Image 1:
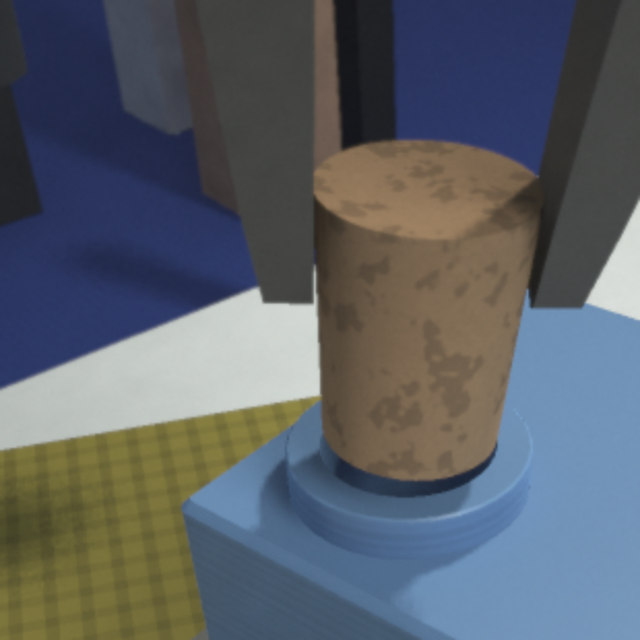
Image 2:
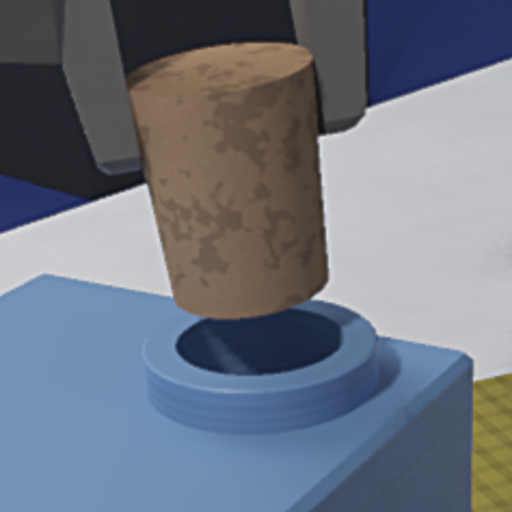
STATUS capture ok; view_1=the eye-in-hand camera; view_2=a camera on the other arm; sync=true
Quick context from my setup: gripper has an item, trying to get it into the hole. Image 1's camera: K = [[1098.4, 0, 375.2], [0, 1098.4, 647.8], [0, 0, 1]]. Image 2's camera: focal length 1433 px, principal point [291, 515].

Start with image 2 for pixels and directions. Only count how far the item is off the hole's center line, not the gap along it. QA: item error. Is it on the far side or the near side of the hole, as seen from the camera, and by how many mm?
Far side, 6.2 mm
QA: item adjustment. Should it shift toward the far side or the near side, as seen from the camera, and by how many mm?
Near side, 6.2 mm
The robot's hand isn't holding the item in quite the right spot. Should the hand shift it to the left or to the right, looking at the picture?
It should shift it to the right.
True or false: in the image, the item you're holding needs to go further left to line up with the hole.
False
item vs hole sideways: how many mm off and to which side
0.8 mm, left
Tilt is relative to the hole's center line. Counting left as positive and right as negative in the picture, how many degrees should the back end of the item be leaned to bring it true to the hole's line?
-5°
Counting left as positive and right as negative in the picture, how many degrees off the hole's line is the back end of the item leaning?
5°
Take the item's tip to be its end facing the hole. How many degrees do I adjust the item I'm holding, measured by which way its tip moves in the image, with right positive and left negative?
-5°
